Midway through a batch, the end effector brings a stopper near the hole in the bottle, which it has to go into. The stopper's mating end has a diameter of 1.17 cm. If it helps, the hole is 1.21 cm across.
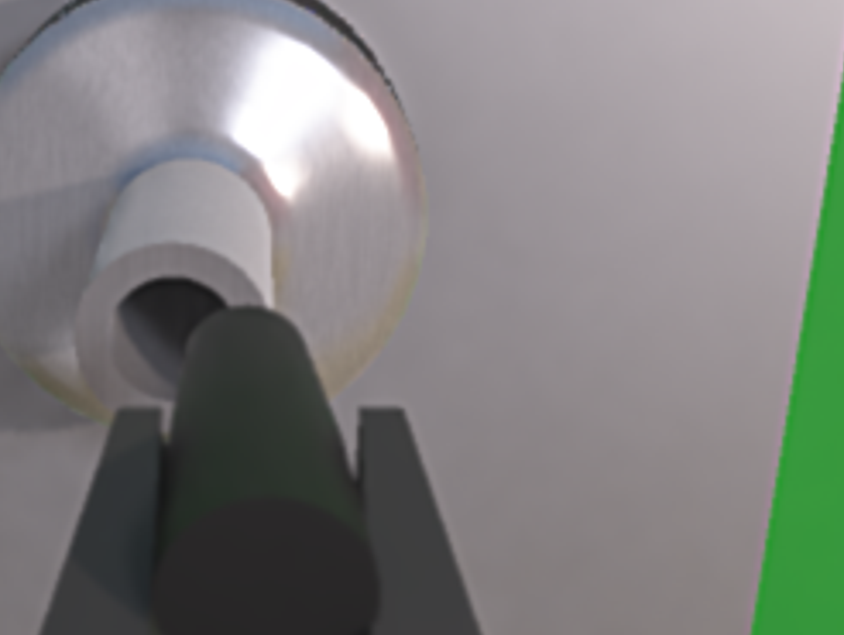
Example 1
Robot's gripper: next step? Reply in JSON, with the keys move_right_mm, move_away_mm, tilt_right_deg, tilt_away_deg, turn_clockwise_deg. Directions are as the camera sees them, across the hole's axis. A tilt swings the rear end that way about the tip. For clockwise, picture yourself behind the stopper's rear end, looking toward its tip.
{"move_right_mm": -6.1, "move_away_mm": 8.9, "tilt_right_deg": -2, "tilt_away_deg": -2, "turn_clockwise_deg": 0}
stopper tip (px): (246, 364)
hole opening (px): (173, 339)
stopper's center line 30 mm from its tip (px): (262, 553)
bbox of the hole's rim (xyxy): [108, 276, 239, 401]
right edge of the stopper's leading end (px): (309, 369)
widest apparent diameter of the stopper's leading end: 127 px
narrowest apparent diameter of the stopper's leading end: 118 px
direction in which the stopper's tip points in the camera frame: [-0.04, -0.39, 0.92]
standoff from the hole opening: 32.1 mm
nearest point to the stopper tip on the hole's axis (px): (153, 469)
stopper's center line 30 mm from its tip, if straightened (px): (242, 531)
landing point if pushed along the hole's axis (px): (249, 252)
